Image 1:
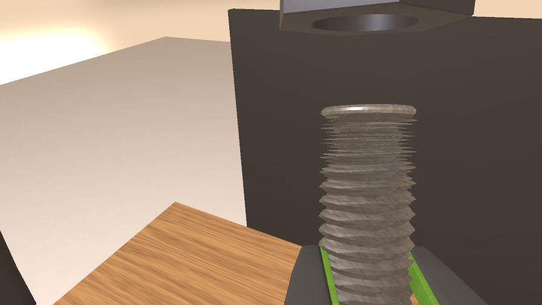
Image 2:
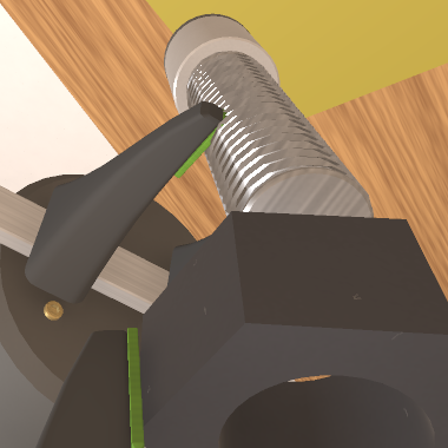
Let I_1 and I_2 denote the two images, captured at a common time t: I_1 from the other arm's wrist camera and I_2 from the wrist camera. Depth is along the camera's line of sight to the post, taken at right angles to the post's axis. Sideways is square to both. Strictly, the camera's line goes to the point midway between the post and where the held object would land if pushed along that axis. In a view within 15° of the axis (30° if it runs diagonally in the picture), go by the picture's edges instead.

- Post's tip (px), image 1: (367, 108)
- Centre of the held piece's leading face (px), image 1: (363, 24)
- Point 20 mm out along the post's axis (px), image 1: (368, 29)
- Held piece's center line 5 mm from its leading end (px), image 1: (364, 1)
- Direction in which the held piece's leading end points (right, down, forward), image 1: [-0.01, 0.98, 0.21]
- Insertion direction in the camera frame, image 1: [-0.01, 1.00, 0.04]
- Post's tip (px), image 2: (306, 232)
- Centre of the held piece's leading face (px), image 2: (296, 322)
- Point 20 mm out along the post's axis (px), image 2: (345, 302)
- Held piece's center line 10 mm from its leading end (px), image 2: (308, 377)
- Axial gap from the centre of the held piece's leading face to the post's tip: 19.0 mm
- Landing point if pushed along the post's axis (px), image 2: (267, 254)
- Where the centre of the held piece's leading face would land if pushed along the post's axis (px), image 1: (361, 105)

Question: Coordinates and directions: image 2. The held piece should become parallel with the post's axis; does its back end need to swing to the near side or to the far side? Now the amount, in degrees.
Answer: Near side, 5°

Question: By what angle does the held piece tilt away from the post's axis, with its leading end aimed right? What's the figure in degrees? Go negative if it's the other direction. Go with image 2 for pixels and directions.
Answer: 8

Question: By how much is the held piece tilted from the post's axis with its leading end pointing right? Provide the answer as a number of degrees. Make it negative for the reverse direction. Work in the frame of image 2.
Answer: 8

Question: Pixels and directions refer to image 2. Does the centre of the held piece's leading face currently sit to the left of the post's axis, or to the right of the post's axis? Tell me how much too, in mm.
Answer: Left, 7.4 mm

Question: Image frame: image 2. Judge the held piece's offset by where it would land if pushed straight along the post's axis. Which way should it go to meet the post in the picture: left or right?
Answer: Right

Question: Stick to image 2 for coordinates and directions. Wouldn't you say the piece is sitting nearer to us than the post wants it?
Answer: No
